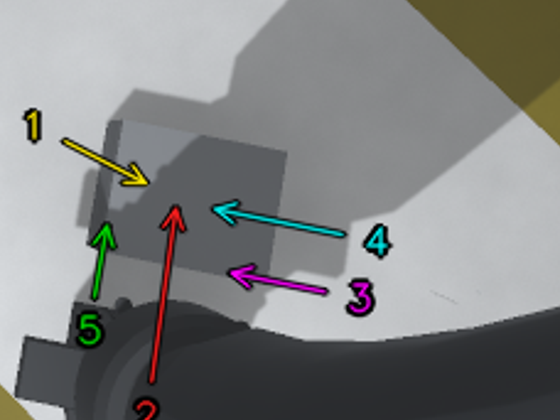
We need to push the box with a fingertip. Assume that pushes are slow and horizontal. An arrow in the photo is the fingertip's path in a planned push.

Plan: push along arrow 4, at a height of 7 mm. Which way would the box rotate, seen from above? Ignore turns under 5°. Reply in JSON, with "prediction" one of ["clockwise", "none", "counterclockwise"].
{"prediction": "none"}
